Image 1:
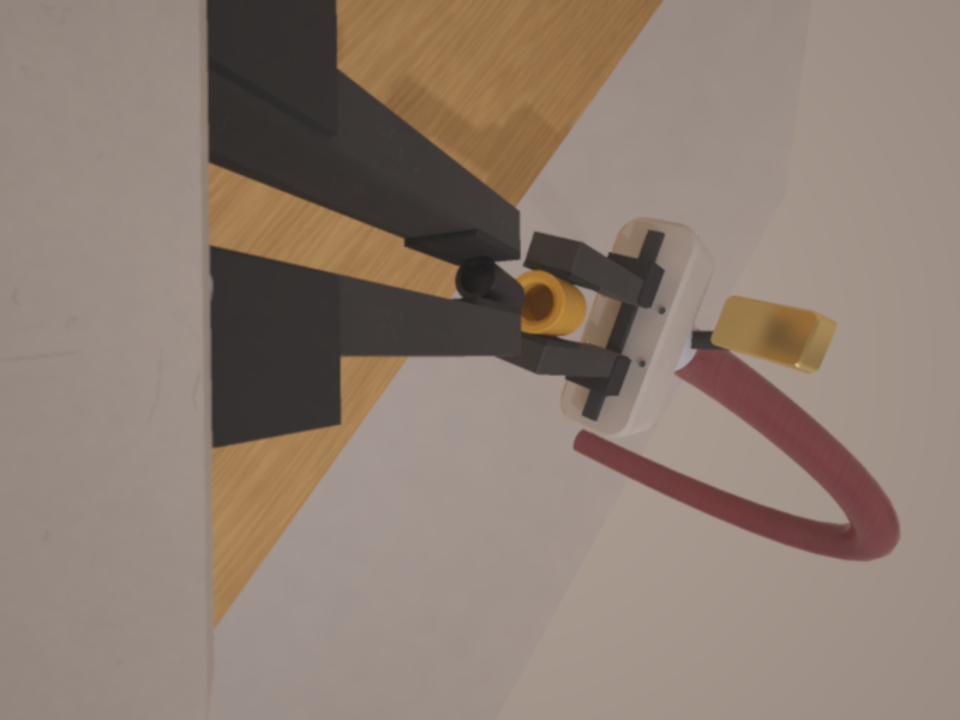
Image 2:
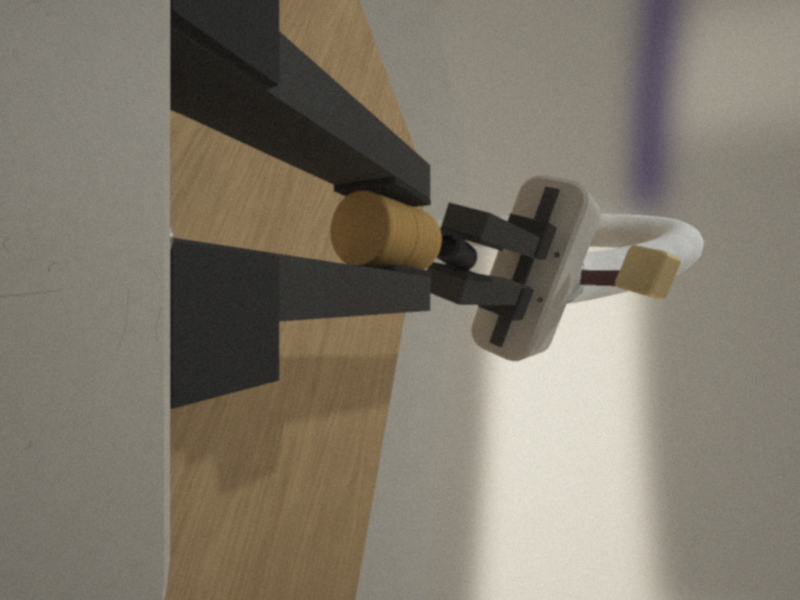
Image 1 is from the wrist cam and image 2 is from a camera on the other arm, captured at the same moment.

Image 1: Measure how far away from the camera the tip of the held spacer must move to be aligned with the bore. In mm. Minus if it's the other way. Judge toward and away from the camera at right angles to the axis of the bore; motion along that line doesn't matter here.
0.6
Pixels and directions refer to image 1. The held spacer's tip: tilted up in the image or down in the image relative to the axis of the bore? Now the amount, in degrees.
9° down
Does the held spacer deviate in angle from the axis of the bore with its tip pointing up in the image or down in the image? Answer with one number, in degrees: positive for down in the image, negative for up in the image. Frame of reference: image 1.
9
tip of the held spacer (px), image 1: (505, 298)
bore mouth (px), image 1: (533, 301)
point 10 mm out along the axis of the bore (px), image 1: (524, 299)
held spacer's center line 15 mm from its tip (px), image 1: (488, 286)
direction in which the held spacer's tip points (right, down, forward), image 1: [0.44, 0.15, 0.88]
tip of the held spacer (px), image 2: (446, 245)
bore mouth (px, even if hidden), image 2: (413, 241)
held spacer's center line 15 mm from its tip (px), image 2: (457, 253)
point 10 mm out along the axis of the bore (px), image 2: (425, 244)
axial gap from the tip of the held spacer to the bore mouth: 29.5 mm
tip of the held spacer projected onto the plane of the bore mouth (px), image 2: (415, 237)
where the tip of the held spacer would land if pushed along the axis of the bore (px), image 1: (533, 305)
